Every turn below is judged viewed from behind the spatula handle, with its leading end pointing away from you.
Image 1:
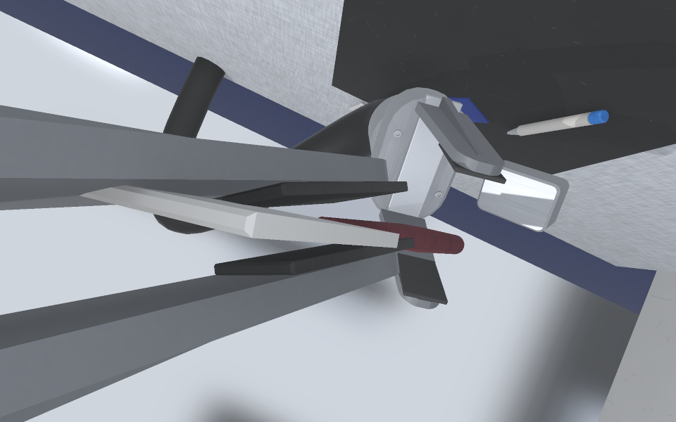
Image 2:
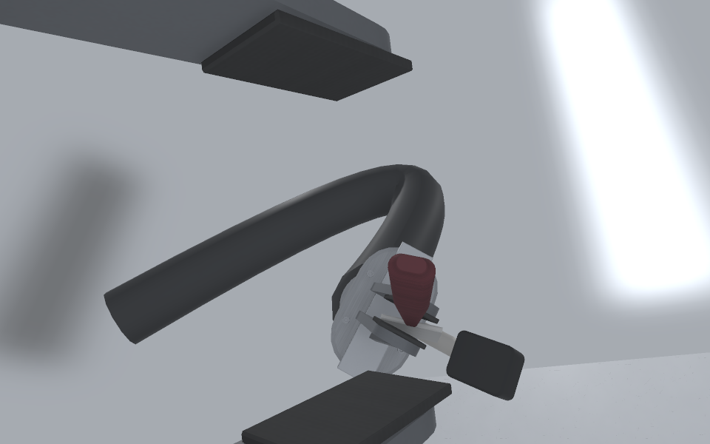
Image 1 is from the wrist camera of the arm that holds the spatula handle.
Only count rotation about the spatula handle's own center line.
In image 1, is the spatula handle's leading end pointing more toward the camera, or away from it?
Away

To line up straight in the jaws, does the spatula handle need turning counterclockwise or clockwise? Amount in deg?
Counterclockwise, 15.7 degrees

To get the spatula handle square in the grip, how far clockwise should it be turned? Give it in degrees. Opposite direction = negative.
-15.7
